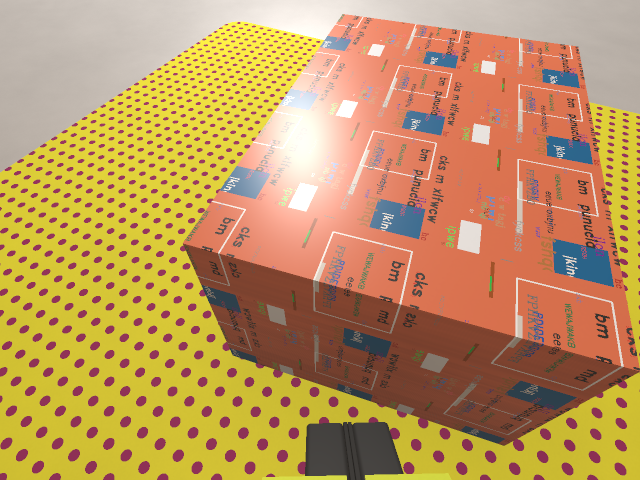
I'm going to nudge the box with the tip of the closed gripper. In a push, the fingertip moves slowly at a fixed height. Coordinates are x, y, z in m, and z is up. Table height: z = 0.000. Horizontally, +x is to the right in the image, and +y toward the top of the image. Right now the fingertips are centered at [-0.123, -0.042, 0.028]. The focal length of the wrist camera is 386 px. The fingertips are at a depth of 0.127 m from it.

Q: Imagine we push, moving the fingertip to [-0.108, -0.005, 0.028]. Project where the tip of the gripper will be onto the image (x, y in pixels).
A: [379, 332]

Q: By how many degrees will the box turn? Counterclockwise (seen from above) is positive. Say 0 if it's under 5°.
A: 0

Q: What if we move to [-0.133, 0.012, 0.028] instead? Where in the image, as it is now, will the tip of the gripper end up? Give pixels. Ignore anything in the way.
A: [317, 294]

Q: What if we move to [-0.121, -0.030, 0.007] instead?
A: [345, 415]
